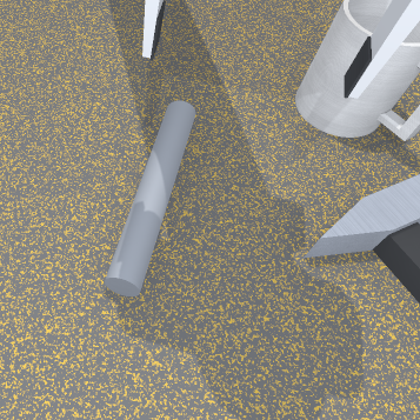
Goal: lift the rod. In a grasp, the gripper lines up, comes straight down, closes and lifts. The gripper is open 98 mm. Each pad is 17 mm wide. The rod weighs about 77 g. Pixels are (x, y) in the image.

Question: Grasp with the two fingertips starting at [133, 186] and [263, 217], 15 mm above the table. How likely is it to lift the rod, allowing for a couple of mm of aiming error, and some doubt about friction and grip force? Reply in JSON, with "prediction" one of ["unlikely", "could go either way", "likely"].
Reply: {"prediction": "could go either way"}
